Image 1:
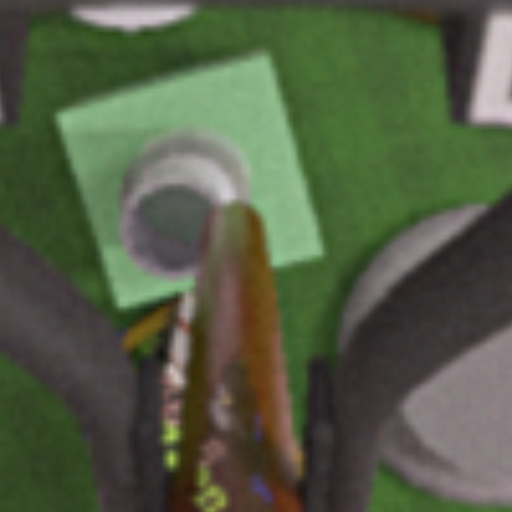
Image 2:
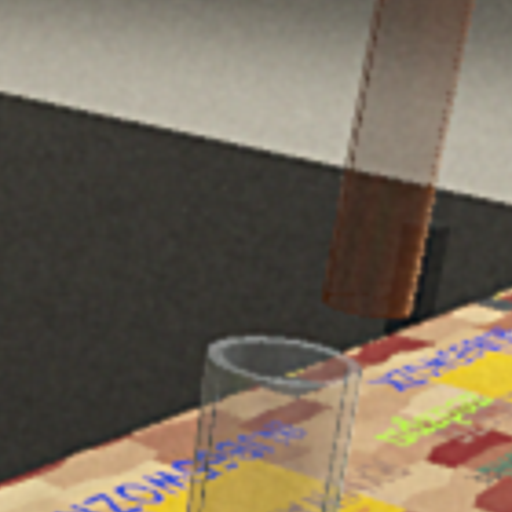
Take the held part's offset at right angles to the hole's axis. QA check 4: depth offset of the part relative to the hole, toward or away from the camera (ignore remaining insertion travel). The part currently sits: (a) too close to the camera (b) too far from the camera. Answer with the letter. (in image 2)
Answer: b
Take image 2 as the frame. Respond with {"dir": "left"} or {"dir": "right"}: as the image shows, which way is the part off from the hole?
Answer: {"dir": "right"}
